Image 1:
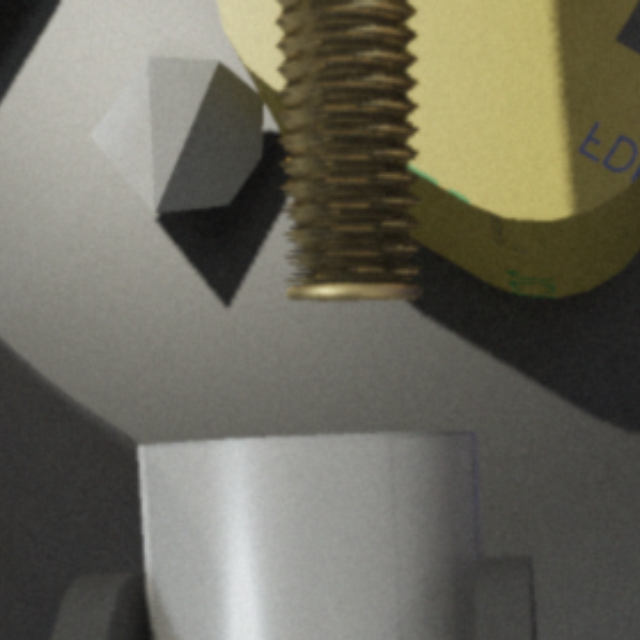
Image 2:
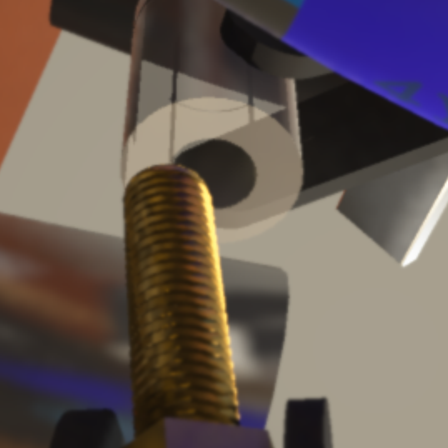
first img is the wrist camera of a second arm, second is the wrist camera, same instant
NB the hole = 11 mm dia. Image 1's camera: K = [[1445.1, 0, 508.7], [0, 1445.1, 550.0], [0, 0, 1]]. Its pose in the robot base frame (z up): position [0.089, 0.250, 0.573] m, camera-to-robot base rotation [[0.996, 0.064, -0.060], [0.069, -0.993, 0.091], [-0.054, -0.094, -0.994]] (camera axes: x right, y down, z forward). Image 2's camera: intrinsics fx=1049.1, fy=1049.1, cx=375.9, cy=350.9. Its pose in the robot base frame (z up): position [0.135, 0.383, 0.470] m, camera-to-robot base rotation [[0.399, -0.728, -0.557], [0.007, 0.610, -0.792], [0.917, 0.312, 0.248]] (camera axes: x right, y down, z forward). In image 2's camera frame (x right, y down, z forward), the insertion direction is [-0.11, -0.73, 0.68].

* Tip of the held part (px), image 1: (354, 298)
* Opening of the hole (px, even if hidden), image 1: (310, 439)
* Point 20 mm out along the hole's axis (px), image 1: (293, 138)
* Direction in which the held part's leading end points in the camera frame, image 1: [0.01, 0.99, 0.14]
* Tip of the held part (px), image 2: (166, 196)
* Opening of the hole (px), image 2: (212, 175)
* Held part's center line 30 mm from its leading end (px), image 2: (183, 389)
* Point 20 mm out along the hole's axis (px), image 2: (213, 284)
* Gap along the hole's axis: 10.0 mm
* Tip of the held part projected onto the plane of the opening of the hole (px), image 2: (168, 145)
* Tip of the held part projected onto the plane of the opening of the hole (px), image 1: (361, 439)

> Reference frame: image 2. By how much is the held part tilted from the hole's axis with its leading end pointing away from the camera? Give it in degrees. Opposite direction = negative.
0.9

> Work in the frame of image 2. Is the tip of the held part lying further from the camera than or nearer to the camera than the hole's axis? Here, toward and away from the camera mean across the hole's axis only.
Nearer

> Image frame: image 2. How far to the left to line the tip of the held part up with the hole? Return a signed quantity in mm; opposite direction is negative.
-5.4

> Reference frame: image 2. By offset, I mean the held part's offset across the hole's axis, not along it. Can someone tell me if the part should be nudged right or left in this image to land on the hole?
It should be nudged right.

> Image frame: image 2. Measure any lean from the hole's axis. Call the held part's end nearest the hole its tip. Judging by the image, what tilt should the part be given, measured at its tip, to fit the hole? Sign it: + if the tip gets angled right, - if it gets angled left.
4.7°
